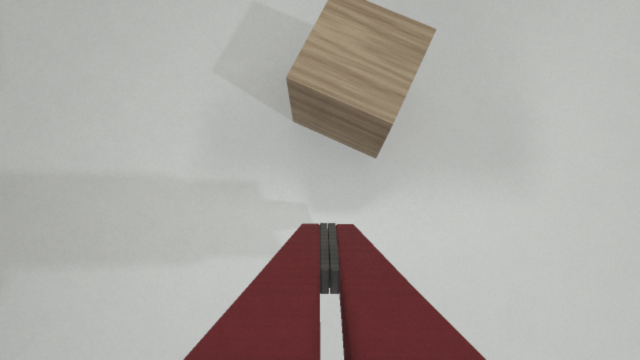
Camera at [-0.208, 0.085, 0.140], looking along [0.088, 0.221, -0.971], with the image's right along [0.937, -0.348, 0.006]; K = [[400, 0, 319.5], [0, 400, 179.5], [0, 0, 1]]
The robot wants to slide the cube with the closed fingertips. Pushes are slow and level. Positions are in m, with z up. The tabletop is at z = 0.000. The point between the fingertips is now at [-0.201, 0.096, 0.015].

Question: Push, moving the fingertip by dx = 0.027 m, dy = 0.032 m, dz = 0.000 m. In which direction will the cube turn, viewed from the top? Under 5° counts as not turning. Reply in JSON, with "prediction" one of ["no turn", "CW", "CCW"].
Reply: {"prediction": "CCW"}

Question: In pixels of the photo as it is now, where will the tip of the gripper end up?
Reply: [369, 114]

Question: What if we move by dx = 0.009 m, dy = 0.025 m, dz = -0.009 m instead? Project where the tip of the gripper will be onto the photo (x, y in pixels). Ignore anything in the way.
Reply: [325, 158]

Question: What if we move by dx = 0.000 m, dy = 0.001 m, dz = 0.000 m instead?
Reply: [326, 229]

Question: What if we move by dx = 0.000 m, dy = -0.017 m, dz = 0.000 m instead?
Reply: [346, 286]
